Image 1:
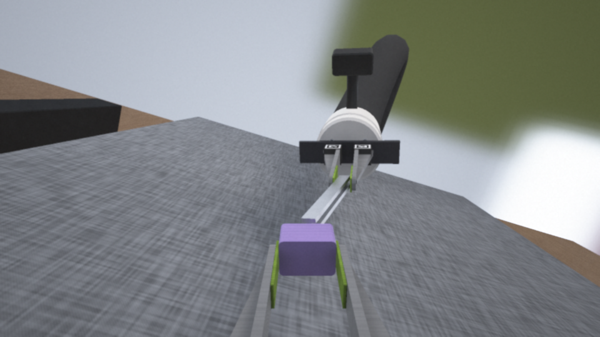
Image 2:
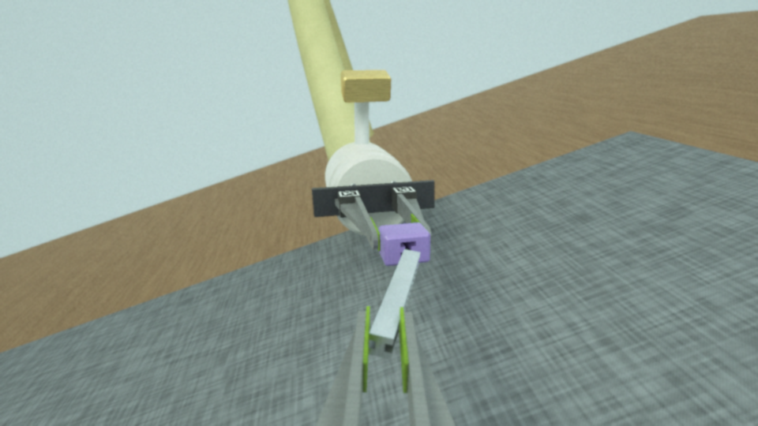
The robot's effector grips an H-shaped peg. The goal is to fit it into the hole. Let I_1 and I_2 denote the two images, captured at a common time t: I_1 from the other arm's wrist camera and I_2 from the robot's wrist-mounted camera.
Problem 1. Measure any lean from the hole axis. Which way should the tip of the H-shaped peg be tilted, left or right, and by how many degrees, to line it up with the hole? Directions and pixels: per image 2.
Left, 22.4 degrees
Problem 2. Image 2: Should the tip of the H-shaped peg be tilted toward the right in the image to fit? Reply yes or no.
no
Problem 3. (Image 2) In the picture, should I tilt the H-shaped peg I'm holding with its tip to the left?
Yes
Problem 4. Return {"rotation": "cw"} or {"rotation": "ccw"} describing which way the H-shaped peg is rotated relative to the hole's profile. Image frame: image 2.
{"rotation": "cw"}
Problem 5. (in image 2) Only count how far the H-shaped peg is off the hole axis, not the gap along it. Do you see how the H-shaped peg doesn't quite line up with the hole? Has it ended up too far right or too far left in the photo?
It's ended up too far left.
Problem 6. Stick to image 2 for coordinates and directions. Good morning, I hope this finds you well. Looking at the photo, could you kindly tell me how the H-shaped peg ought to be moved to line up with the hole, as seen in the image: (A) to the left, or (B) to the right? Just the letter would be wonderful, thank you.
B
